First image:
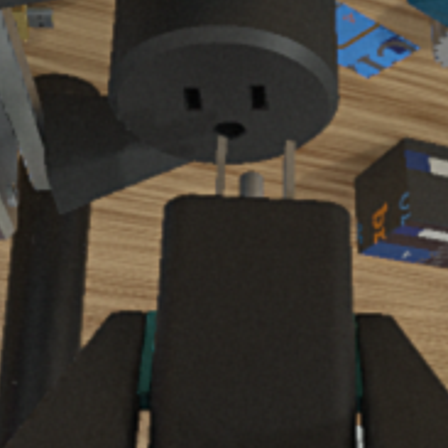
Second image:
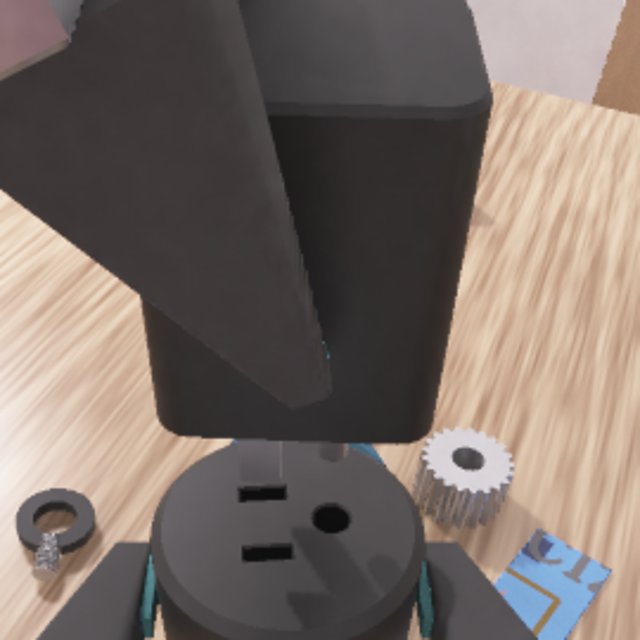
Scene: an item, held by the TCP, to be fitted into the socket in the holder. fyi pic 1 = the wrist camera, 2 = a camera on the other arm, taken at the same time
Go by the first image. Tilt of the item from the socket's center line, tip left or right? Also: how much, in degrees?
Right, 1 degree
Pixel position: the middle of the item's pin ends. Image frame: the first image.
(253,160)
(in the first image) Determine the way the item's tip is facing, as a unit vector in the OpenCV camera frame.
[0.01, -0.91, 0.41]
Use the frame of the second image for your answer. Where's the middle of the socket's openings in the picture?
(296,519)
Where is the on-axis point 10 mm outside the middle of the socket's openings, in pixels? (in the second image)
(297,478)
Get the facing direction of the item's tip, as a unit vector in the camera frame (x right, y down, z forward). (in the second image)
[-0.01, 0.66, 0.75]
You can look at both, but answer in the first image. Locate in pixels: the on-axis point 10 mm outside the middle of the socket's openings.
(226,158)
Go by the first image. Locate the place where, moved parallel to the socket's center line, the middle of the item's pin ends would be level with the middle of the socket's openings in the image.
(253,114)
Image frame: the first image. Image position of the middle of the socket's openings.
(227,114)
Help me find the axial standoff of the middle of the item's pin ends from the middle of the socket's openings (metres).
0.0106 m
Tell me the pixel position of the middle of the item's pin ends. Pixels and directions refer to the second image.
(295,451)
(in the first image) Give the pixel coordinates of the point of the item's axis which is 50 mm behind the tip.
(248,415)
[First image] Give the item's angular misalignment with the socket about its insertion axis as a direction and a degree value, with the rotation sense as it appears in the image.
clockwise 7 deg
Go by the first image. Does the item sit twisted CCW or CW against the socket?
It sits twisted 7° CW.
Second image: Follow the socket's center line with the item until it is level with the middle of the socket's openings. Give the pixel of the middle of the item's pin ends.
(294,496)
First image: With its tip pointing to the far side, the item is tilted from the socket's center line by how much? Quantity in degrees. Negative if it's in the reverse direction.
0
